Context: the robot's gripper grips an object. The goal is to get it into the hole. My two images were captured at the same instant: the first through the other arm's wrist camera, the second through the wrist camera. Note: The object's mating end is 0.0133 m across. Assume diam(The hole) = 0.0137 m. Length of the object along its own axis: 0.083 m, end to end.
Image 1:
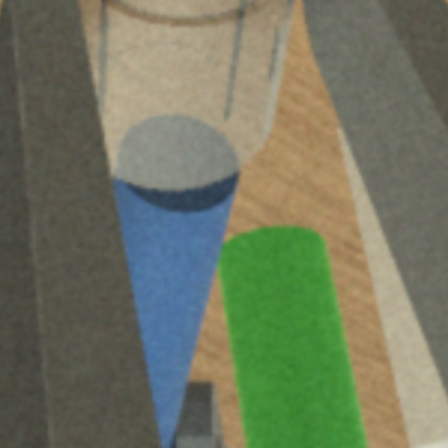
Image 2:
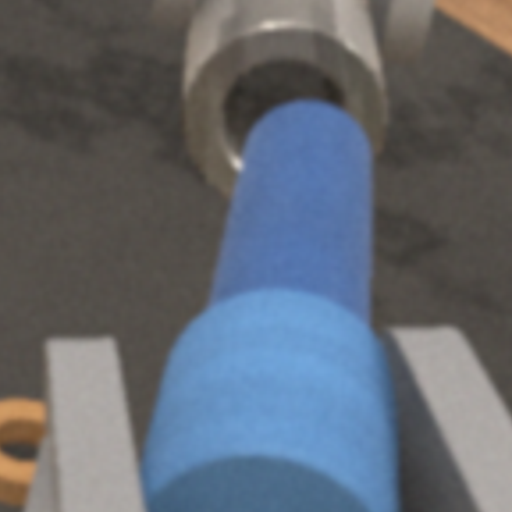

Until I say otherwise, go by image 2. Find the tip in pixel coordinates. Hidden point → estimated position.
(306, 163)
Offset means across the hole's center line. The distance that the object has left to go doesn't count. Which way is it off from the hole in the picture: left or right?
Right
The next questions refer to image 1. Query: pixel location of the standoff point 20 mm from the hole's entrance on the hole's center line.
(154, 205)
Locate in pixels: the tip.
(178, 162)
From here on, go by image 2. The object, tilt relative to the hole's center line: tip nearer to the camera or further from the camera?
further
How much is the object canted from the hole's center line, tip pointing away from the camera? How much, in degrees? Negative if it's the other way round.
5
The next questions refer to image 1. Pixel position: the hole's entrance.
(164, 98)
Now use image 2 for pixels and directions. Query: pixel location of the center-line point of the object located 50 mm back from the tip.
(283, 359)
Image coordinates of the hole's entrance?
(283, 121)
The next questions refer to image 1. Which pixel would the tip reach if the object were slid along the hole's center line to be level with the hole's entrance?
(185, 99)
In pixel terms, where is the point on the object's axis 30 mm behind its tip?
(145, 318)
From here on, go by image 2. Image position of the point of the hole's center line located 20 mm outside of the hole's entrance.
(287, 195)
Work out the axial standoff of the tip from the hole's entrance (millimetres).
11.4 mm
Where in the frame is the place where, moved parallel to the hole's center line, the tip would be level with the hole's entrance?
(303, 122)
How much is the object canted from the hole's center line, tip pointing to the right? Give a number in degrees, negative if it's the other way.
3
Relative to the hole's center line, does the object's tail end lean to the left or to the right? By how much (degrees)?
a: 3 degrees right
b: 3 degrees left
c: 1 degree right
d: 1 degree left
b
